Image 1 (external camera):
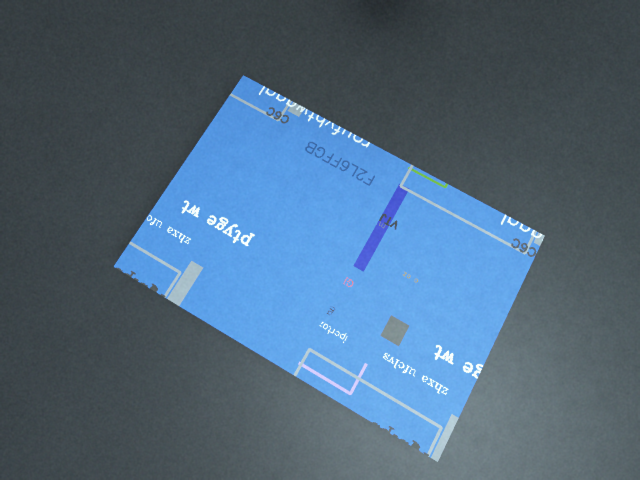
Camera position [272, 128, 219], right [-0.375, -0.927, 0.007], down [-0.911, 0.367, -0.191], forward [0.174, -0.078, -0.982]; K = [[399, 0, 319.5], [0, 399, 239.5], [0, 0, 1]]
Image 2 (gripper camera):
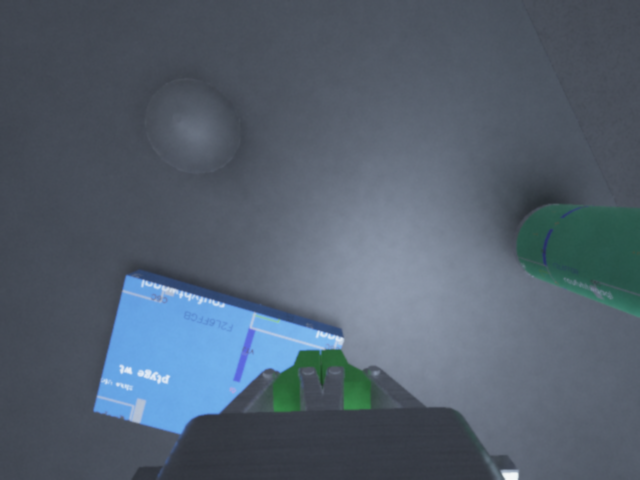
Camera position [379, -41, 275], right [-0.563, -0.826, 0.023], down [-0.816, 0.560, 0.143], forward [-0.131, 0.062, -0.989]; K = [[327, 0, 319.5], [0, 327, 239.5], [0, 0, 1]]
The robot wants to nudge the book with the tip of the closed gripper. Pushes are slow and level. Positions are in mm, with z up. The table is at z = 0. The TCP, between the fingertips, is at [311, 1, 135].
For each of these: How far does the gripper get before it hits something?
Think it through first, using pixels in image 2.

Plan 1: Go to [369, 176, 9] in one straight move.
Path of the gripper's tip: [320, 368] to [108, 348]
Height above the table: 135 mm to 9 mm
After 205 mm, a finger hits the book at [117, 338].
Answer: About 205 mm
